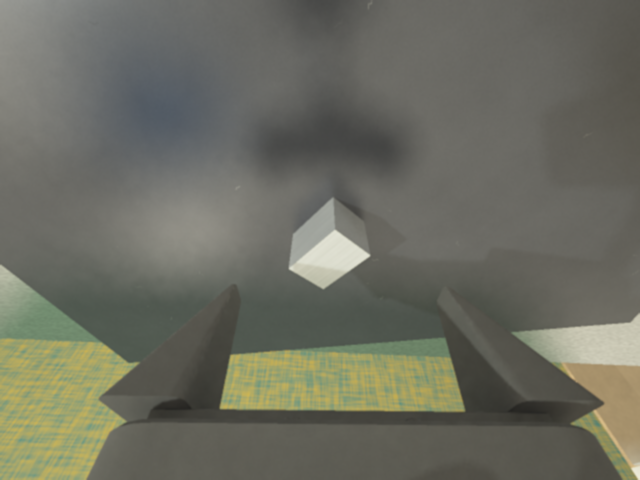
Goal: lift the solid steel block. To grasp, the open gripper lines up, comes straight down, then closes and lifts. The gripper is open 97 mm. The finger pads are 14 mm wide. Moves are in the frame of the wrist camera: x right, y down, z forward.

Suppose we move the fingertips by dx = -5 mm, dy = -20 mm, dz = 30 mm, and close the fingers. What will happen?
It's held firmly, and lifts cleanly.

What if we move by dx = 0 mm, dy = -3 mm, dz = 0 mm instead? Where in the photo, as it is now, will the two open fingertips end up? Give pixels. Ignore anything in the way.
(238, 286) and (439, 289)

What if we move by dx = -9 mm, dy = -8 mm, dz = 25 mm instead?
(236, 270) and (405, 272)

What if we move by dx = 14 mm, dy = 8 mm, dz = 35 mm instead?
(278, 295) and (438, 297)

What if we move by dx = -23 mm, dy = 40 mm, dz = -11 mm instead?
(180, 387) and (399, 389)

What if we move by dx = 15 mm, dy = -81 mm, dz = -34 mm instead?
(252, 84) and (521, 87)

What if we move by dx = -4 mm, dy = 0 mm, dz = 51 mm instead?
(255, 278) and (400, 279)

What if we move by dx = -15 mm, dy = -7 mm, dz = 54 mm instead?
(240, 266) and (383, 268)
